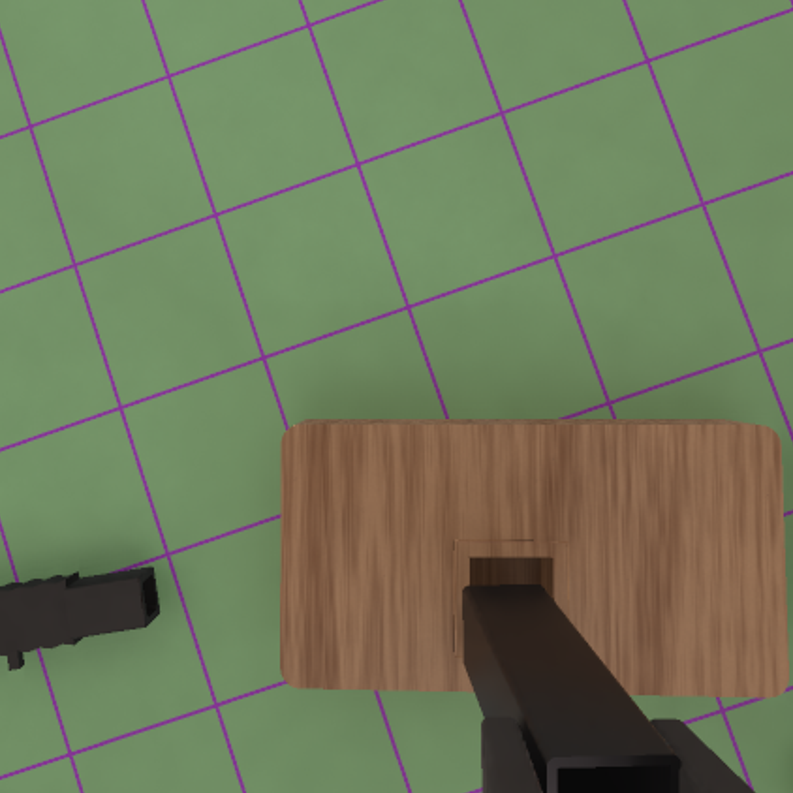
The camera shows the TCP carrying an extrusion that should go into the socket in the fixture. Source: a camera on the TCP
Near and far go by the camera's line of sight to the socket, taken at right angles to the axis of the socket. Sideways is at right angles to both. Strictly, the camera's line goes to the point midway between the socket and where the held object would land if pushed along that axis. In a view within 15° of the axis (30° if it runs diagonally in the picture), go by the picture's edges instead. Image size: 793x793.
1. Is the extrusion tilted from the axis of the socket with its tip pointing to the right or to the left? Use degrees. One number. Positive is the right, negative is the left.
-3
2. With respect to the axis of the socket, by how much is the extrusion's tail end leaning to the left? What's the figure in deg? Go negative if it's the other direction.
-3
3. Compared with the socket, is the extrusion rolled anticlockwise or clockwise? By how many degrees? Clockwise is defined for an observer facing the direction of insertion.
1 degree anticlockwise
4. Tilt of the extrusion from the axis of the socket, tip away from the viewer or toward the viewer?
Toward
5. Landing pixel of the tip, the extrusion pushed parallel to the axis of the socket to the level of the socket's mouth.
(503, 624)
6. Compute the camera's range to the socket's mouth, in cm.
22.0 cm
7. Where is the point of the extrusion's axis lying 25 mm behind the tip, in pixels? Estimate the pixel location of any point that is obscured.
(527, 668)
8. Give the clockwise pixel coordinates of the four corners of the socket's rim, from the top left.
(469, 556), (553, 557), (554, 642), (470, 641)
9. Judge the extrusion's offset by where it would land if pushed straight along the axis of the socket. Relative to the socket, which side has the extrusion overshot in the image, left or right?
Left
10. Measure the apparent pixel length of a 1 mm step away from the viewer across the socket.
4.2
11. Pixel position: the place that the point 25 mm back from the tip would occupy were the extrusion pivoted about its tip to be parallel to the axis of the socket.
(518, 662)
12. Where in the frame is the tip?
(503, 626)
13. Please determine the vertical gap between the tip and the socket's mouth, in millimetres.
1
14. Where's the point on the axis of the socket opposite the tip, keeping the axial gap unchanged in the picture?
(512, 601)
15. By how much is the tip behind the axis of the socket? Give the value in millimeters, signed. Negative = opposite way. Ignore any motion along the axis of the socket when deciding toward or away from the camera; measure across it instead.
+5
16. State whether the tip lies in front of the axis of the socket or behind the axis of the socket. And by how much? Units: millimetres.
5 mm behind
